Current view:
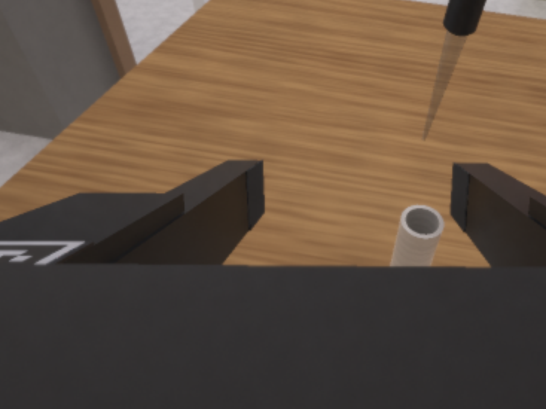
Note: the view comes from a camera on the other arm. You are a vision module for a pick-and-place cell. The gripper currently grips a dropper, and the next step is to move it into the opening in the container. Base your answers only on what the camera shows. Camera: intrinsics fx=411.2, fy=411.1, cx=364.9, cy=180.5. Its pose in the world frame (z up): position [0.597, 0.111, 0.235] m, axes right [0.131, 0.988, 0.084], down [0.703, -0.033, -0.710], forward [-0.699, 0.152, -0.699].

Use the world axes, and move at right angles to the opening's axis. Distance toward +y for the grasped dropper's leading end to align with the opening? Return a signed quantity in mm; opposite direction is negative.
2.3
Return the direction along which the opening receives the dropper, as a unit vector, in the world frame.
[0.00, 0.00, -1.00]
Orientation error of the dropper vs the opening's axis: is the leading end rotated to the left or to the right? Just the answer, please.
Left
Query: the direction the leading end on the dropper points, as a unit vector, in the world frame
[-0.09, -0.03, -1.00]
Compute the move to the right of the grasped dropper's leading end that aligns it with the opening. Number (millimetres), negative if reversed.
6.7
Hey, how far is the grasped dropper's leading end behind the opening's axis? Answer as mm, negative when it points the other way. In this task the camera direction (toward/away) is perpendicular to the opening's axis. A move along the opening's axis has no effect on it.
9.7
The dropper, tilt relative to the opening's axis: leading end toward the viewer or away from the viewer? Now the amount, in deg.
Away, 4.1°
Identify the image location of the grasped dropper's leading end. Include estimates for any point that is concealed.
(423, 139)
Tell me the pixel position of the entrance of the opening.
(422, 221)
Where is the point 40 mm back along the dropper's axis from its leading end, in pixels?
(458, 30)
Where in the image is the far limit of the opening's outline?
(425, 208)
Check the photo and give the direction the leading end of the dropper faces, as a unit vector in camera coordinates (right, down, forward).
[-0.12, 0.65, 0.75]
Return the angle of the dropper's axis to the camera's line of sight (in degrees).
48.5°
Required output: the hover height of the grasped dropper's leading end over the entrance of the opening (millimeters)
28.9 mm
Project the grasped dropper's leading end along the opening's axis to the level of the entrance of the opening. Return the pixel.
(409, 198)
